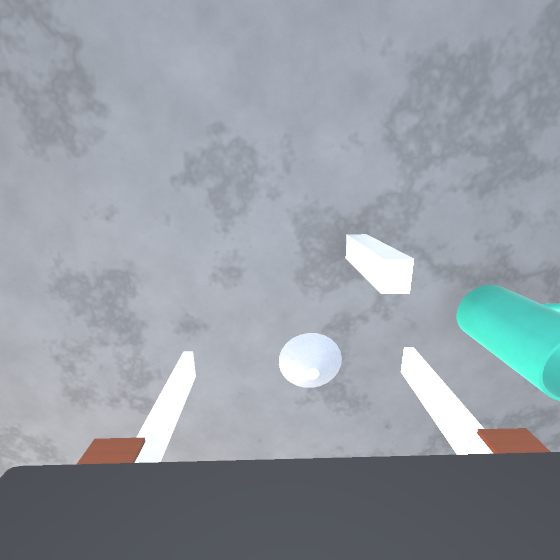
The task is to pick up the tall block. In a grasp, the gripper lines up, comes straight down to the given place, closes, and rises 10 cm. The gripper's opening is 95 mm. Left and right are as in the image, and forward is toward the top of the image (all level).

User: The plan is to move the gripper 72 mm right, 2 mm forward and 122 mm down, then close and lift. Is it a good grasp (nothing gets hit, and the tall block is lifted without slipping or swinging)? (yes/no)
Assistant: yes
